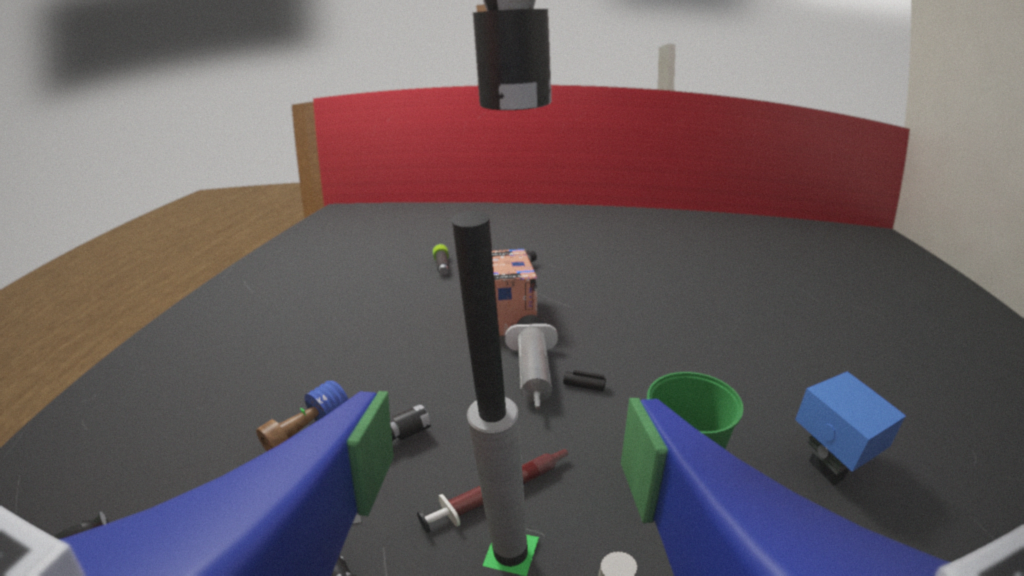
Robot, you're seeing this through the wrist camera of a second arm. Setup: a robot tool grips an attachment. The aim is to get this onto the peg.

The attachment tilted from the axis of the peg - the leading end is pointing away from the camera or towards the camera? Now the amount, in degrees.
0°

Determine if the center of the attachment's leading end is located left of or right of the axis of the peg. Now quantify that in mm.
right, 12.2 mm

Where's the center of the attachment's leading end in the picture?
(515, 103)

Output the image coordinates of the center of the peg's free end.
(470, 218)

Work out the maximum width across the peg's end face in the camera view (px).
38 px

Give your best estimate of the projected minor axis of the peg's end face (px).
15 px

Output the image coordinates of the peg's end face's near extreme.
(470, 226)

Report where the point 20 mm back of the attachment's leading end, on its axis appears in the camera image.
(510, 13)

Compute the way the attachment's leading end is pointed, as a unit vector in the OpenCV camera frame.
[0.05, 0.84, 0.55]

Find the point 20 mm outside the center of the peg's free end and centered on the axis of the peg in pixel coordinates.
(462, 137)

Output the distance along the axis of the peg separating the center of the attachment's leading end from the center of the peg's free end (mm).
26.8 mm

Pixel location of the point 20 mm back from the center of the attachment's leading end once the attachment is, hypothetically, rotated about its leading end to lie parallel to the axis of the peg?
(510, 13)

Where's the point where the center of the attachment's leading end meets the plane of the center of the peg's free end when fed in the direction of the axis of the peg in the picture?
(521, 213)
